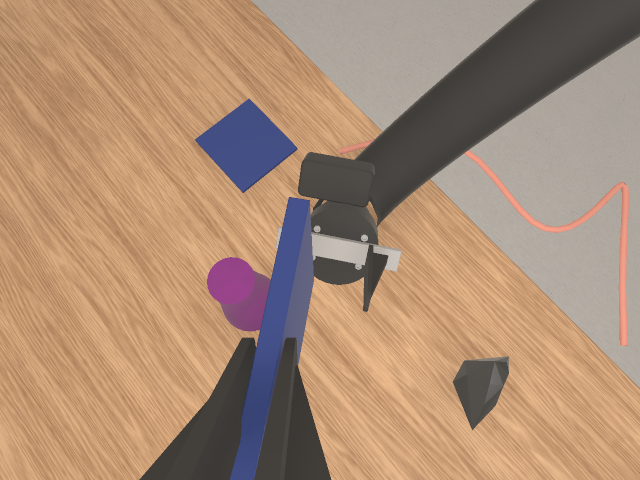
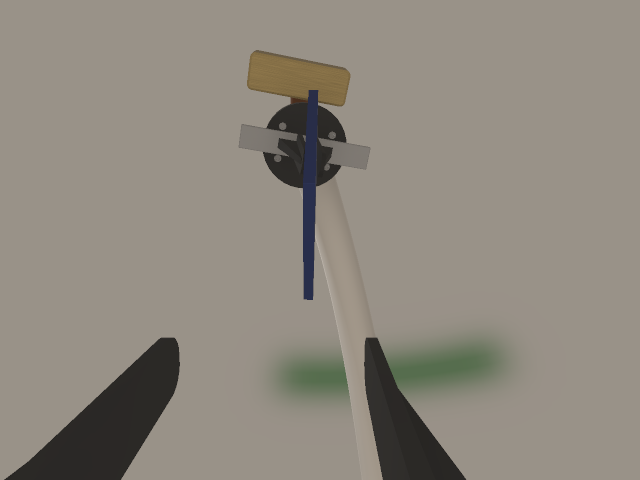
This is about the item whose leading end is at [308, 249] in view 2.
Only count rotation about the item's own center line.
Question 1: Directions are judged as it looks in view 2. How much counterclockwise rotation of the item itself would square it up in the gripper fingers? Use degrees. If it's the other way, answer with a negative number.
-10
